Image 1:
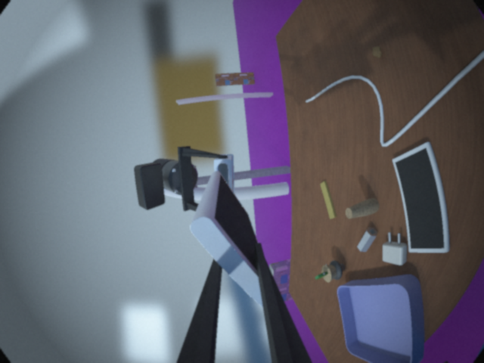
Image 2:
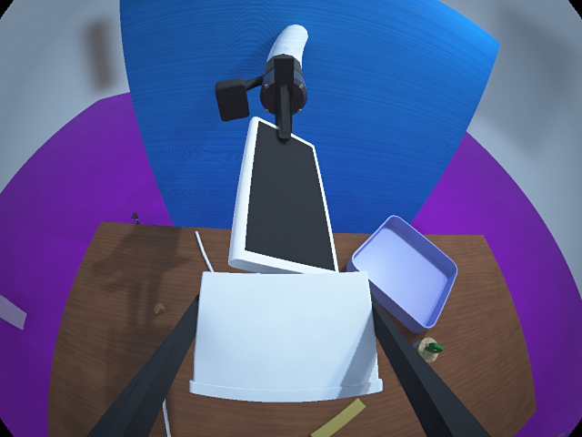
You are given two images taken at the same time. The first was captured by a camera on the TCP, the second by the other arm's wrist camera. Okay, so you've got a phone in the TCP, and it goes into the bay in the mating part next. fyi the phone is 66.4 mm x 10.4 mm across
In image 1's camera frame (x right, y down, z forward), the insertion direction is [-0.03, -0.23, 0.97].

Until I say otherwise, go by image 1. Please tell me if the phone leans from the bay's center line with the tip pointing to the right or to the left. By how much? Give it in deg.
3° left
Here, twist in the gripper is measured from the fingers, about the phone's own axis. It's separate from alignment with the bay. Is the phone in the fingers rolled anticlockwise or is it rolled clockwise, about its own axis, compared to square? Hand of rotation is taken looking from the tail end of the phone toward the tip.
Anticlockwise
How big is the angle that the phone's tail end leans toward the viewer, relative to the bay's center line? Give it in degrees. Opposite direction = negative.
+2
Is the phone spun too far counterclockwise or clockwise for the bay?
Counterclockwise
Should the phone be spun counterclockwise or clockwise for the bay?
Clockwise
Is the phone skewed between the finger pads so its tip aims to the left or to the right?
Left
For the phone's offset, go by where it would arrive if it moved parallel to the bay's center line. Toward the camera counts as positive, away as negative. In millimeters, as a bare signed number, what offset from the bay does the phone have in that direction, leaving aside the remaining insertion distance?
-1.6
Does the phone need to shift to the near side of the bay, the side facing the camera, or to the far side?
near
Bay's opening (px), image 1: (224,192)
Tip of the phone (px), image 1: (230,196)
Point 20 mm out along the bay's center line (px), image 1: (222,197)
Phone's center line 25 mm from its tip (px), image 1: (231,202)
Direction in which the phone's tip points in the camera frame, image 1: [-0.09, -0.20, 0.98]
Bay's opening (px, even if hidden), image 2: (284,280)
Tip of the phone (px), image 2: (290,275)
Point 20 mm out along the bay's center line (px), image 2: (284,243)
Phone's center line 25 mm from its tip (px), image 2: (288,234)
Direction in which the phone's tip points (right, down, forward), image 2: [0.05, 0.80, -0.60]
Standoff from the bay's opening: 5.3 mm
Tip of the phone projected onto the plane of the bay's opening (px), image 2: (290,284)
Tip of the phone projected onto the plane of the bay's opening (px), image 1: (230,194)
